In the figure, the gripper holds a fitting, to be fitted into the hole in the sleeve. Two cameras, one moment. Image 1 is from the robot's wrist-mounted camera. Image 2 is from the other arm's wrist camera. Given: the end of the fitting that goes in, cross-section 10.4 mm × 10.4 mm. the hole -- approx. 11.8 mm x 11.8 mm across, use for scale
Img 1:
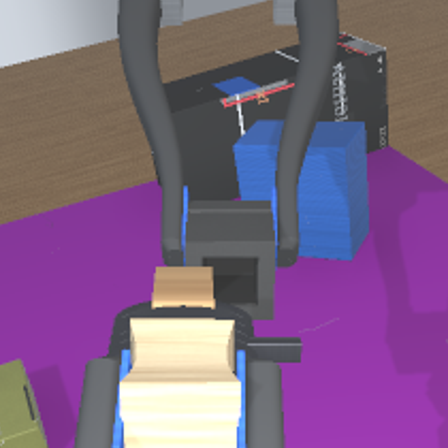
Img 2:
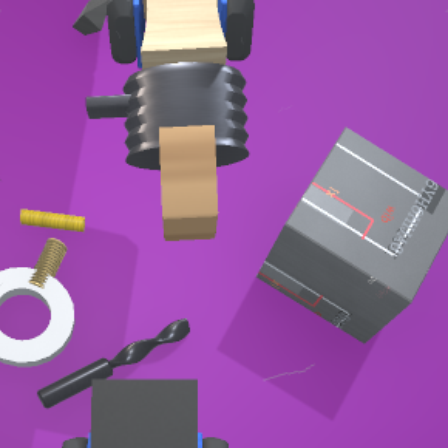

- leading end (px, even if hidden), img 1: [184, 291]
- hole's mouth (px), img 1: [230, 282]
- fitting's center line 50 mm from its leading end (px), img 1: [181, 430]
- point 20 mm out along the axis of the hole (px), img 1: [230, 328]
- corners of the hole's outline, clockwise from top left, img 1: [203, 258], [256, 258], [256, 304], [205, 304]
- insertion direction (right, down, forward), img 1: [-0.01, -0.61, 0.79]
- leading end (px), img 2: [190, 229]
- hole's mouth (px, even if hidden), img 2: [146, 394]
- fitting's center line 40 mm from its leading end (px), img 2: [182, 29]
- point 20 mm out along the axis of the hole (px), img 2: [147, 304]
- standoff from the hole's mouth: 29 mm
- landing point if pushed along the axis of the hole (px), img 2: [191, 372]
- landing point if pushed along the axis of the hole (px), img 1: [189, 225]
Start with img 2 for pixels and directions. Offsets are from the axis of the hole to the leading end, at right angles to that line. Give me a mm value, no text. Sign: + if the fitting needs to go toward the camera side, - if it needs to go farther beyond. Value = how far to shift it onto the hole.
-14
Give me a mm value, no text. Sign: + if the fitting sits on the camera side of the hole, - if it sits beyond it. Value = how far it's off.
14
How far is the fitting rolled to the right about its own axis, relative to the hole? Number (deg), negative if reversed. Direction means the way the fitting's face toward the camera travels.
-1.7
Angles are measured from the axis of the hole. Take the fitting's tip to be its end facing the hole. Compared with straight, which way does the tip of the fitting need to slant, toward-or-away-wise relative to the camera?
Toward the camera
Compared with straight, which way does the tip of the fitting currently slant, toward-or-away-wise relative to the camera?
Away from the camera
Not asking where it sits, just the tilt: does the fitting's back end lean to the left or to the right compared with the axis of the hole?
left
